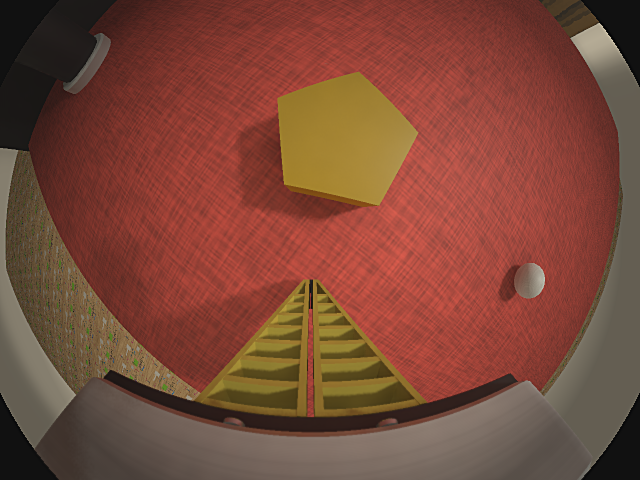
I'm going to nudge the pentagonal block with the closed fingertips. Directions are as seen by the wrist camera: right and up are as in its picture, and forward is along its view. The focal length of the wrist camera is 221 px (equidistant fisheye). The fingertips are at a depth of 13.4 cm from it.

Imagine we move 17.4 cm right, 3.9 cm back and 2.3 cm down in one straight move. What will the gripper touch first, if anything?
Nothing
